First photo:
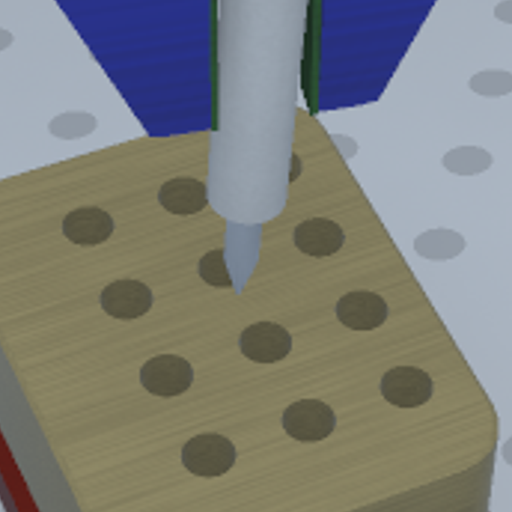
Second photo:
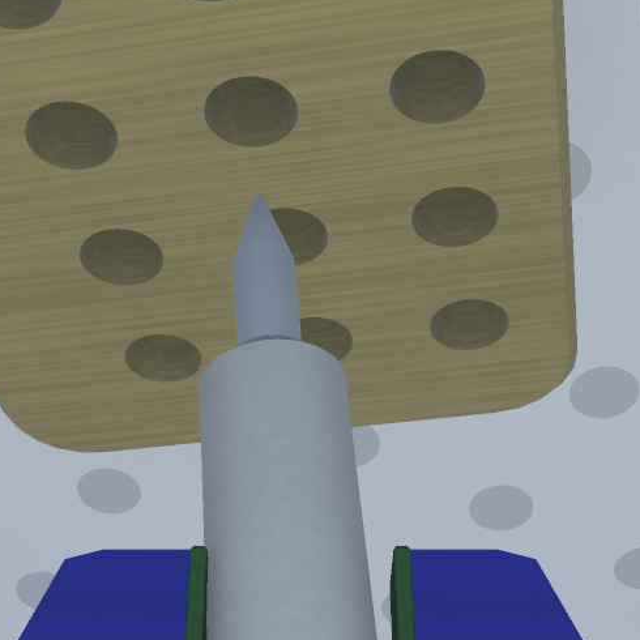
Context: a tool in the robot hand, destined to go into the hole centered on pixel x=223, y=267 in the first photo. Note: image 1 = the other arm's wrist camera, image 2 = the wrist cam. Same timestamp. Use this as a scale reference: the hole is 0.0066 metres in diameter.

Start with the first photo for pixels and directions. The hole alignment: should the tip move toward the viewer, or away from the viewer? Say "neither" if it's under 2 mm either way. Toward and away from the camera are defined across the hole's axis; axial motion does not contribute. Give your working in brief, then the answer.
The first photo: tip at (238, 292), hole at (223, 267)
The second photo: tip at (258, 198), hole at (251, 112)
Let g be the gap along the axis, d the offset away from the first photo's camera, and s the offset to the right in the first photo
s ≈ 1.7 mm
In the first photo it looks -3.0 mm out along the axis: 0.66 g + 0.75 d = -3.0
In the second photo it looks 6.1 mm out along the axis: 0.67 g - 0.74 d + 0.11 s = 6.1
Solving: g = 2.2 mm, d = -6.0 mm
Final answer: Away
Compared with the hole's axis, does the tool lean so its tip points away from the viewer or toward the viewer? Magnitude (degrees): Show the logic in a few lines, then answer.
If it were straight, the tool would be seen about 40° from end-on
It's seen about 42° from end-on
Its rear end leans 42 - 40 = 2° away from the viewer, so its tip points toward the viewer
Final answer: Toward, 2 deg
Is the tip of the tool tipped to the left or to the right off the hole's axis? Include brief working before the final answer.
Tip at (238, 292)
30 mm back along its center line: (253, 112)
If it were straight, that would be at (234, 116)
The difference has a component of 19.5 px to the right
At about 8.95 px/mm, that's 19.5 / 8.95 = 2.2 mm
Its rear end leans asin(2.2 / 30) = 4° that way, so its tip points to the left
Final answer: Left
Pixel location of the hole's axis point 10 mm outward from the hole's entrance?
(222, 212)
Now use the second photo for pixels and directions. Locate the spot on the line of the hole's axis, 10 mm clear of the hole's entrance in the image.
(247, 216)
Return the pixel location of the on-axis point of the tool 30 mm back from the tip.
(286, 566)
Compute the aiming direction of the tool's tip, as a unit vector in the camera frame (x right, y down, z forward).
[-0.07, -0.75, 0.66]
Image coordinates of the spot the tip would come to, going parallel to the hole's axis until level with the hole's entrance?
(259, 175)
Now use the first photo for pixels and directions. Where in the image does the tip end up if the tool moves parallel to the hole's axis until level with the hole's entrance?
(238, 304)
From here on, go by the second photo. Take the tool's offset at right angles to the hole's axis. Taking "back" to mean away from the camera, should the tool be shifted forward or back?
forward
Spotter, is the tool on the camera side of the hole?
No
